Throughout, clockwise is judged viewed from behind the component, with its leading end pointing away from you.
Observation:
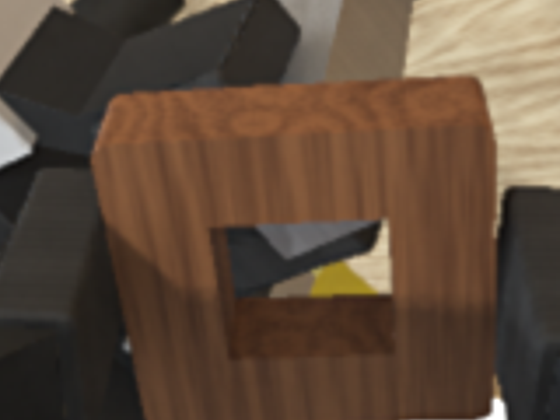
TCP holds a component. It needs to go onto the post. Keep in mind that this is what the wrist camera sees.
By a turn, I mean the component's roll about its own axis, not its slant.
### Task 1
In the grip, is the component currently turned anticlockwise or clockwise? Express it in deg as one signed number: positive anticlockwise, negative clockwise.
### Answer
6.0
